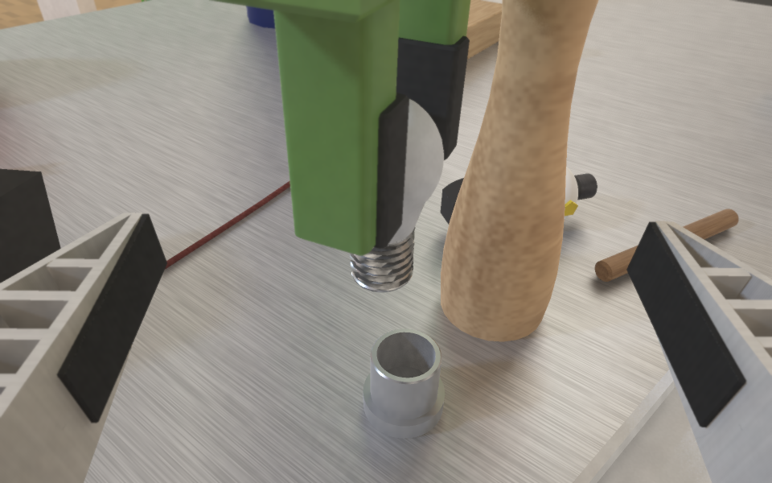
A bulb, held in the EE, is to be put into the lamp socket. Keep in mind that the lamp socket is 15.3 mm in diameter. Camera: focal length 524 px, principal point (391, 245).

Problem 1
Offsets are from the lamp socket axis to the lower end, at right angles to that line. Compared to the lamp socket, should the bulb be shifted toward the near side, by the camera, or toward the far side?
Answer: Toward the far side, 2 mm.
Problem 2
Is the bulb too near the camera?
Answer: Yes
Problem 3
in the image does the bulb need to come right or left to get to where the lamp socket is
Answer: right
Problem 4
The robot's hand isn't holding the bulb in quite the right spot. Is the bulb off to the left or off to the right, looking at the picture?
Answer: It's off to the left.
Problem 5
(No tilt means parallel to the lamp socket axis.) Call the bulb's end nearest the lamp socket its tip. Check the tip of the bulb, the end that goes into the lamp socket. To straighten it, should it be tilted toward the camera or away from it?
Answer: Toward the camera
